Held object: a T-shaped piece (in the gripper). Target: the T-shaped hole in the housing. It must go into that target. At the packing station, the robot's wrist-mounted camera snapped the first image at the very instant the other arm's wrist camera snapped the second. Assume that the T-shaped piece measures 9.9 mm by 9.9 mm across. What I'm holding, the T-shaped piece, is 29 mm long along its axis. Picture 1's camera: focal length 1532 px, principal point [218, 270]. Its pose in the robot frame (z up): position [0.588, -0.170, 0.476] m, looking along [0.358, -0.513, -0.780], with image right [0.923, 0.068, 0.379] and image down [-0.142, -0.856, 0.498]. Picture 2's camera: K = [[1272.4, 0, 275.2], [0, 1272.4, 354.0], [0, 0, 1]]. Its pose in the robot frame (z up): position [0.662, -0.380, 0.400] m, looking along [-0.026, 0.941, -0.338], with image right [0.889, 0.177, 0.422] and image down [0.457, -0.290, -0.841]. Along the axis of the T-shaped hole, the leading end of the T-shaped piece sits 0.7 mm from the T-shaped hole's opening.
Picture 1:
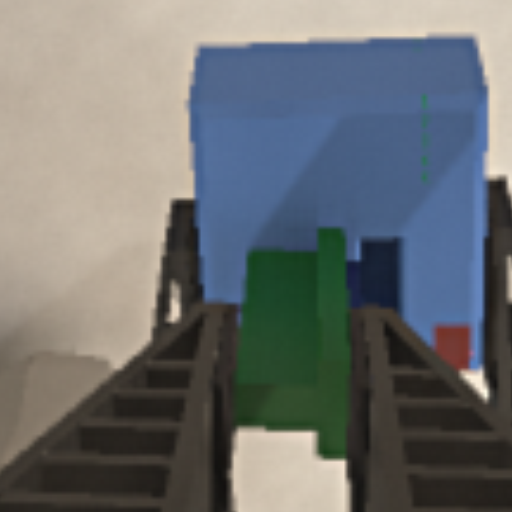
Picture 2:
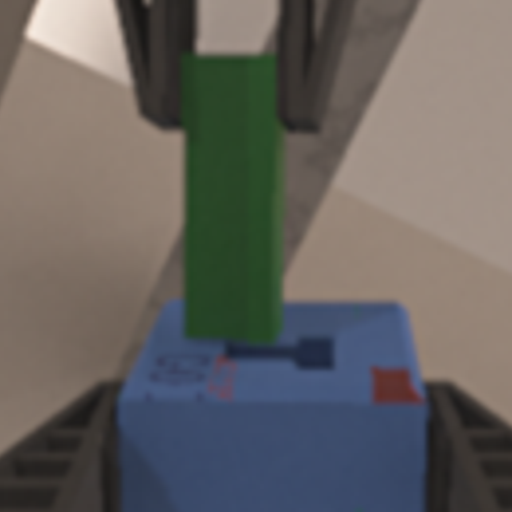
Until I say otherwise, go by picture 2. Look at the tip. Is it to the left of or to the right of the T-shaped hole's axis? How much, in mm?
left, 5.2 mm
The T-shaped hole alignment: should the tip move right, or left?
right
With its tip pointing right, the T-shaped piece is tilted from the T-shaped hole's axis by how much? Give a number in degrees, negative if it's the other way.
-1
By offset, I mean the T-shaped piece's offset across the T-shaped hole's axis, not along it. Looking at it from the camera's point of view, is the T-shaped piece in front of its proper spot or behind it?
behind
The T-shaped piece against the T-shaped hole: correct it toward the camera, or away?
toward the camera
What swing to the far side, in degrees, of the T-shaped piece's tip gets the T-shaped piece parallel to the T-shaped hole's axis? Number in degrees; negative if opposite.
7
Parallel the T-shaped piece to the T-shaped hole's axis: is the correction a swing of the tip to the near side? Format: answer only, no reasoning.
no
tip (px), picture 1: [295, 270]
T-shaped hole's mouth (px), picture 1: [346, 287]
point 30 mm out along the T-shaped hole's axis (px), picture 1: [352, 465]
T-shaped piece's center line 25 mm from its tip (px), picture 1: [291, 384]
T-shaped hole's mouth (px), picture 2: [281, 350]
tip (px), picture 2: [232, 335]
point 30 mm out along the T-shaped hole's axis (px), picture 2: [281, 58]
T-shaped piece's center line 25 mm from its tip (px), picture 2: [233, 98]
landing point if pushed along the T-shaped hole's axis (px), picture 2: [232, 342]
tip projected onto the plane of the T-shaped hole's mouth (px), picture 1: [295, 266]
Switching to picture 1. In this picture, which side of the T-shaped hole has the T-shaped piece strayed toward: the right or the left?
It has strayed toward the left.
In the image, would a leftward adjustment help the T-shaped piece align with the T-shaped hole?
No
